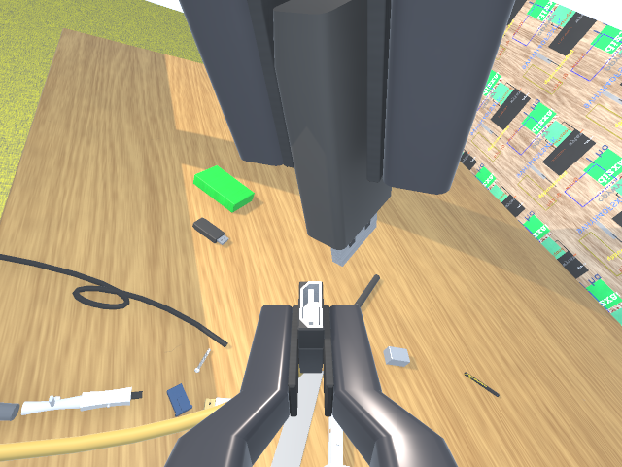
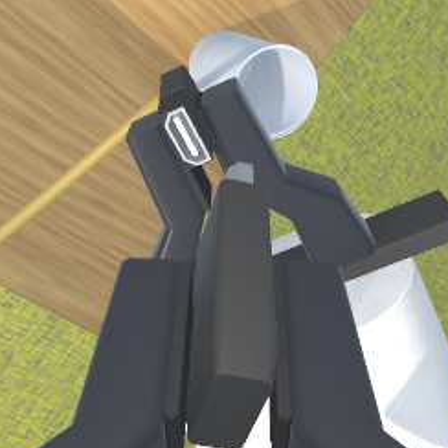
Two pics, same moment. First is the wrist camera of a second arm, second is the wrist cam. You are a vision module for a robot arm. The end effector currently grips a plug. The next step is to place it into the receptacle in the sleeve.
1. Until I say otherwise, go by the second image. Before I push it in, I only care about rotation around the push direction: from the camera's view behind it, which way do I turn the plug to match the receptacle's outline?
Counterclockwise

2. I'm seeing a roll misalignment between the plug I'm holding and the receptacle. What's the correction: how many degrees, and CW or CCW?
39° CCW

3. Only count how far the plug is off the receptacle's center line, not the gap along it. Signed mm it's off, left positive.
-9.4 mm

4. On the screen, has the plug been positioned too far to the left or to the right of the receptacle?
It has been positioned too far to the right.

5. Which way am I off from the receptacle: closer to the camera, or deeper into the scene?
Closer to the camera.

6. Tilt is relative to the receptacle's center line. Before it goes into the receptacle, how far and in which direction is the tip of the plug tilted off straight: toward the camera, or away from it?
7° toward the camera

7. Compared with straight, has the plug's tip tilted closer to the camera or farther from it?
Closer to the camera.

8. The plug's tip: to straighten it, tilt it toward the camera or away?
Away, by 7°.

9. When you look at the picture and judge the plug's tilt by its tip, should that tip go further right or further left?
The tip should go further left.

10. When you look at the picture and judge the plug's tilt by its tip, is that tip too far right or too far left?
The tip is too far right.

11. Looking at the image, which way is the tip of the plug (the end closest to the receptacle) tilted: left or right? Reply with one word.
right
